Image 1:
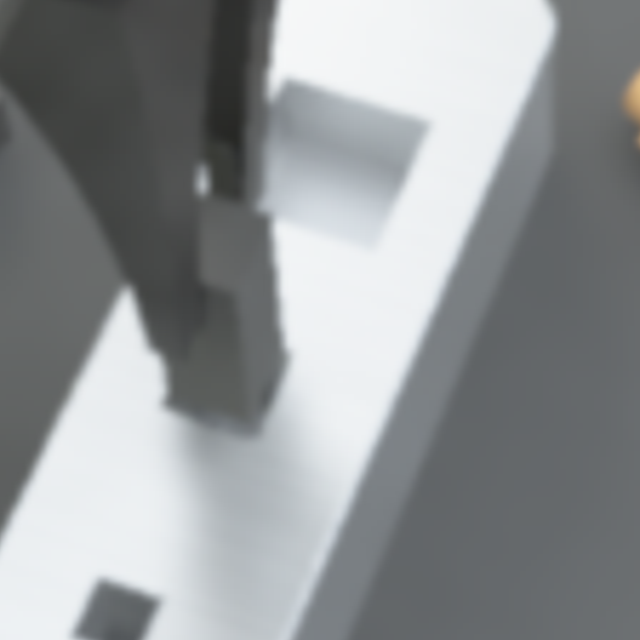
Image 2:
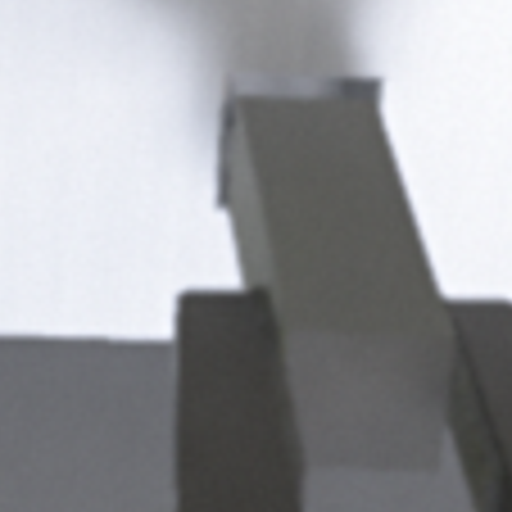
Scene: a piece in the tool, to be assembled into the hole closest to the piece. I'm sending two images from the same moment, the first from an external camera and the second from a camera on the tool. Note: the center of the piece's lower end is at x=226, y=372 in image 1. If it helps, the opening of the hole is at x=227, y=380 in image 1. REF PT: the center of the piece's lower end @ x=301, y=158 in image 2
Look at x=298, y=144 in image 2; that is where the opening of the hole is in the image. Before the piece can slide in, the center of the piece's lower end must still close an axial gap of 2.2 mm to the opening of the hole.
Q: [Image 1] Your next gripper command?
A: It's lined up and straight, so guide it straight in.
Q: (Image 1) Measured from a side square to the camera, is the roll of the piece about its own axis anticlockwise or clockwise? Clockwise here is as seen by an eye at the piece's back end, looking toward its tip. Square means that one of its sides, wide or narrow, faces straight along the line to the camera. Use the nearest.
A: clockwise
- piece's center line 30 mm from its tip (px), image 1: x=211, y=251
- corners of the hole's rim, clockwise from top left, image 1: x=200, y=323, x=292, y=354, x=254, y=438, x=161, y=406
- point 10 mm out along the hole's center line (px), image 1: x=222, y=341
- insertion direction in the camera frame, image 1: [0.02, 0.64, 0.77]
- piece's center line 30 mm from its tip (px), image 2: x=358, y=378
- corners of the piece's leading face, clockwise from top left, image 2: x=236, y=95, x=378, y=99, x=365, y=219, x=227, y=215
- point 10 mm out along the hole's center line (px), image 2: x=315, y=209
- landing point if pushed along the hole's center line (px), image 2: x=298, y=144
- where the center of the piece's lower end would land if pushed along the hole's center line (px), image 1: x=227, y=380
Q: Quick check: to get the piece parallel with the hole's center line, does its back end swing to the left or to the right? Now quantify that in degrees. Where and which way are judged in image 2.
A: 0 degrees
